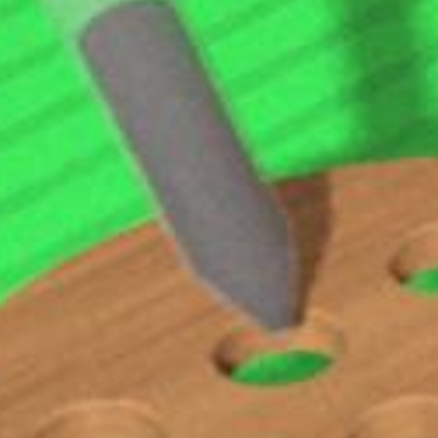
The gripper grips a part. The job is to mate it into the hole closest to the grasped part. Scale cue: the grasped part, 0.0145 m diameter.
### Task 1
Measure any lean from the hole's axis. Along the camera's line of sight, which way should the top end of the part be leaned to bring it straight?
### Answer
Away from the camera

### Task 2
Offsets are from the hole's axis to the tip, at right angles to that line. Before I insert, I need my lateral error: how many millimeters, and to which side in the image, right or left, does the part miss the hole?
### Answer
1 mm, right

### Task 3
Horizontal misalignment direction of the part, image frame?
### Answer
right

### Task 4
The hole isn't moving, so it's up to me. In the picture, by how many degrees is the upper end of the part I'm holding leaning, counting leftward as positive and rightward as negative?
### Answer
12.9°

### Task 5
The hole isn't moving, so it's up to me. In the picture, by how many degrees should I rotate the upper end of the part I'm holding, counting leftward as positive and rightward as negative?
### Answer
-12.9°
